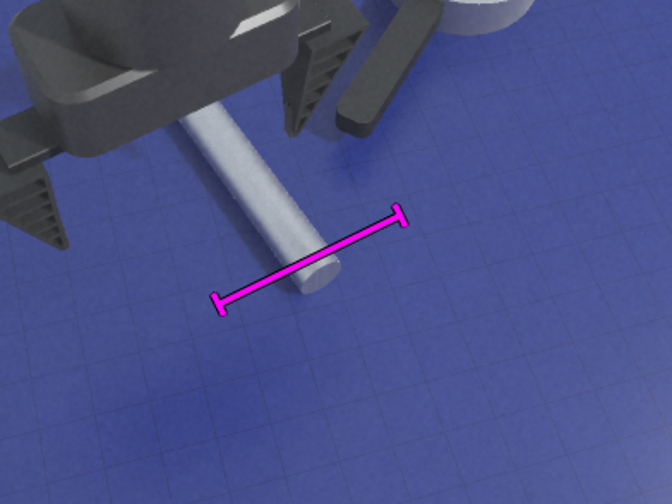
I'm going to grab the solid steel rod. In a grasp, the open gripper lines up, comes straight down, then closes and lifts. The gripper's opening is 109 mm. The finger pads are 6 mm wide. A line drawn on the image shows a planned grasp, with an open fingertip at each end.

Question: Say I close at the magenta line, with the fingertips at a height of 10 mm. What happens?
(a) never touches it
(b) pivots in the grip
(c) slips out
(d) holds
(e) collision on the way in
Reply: b
